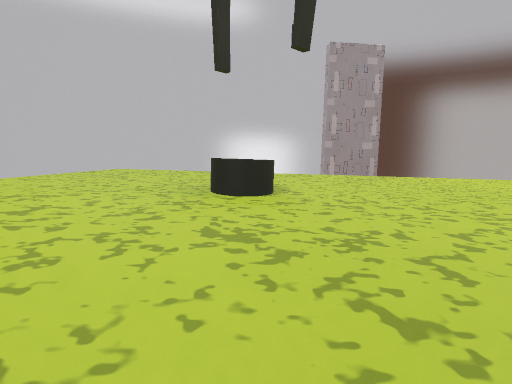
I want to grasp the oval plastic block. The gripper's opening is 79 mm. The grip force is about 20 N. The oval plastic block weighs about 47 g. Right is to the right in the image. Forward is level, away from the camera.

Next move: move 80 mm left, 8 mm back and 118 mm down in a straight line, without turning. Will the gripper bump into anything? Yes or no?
Yes
